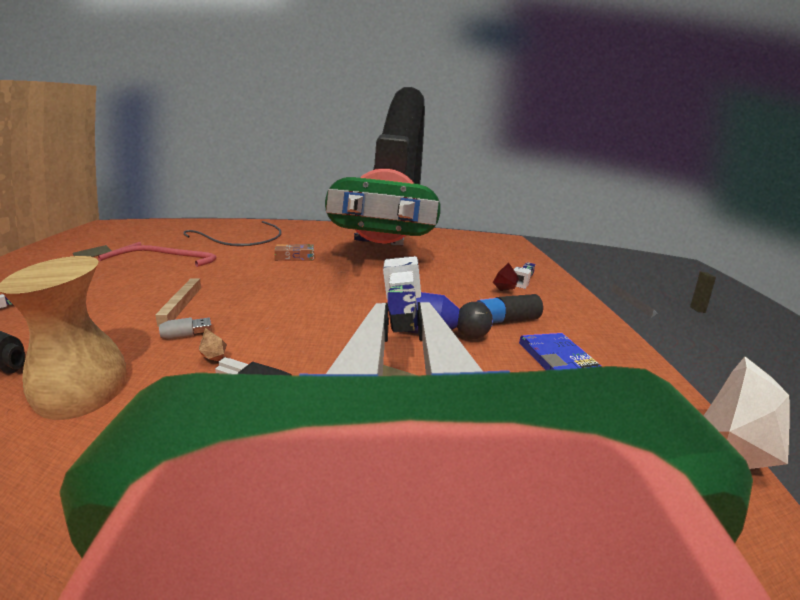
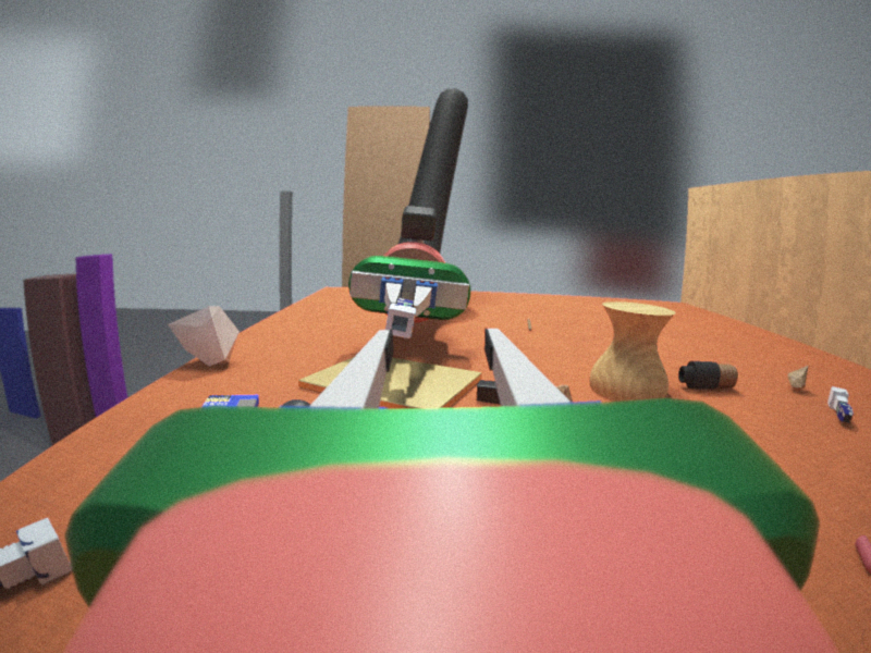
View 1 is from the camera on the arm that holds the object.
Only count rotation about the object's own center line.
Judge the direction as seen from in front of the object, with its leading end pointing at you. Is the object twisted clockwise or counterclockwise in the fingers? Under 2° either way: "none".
clockwise
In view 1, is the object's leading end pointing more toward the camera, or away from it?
away
